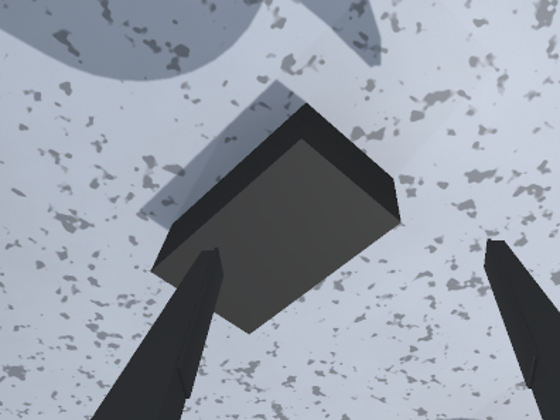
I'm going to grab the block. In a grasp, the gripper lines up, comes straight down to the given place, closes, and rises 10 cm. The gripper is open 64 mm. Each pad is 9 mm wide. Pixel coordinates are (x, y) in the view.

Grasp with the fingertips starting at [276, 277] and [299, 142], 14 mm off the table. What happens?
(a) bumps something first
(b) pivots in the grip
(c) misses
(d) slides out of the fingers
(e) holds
a
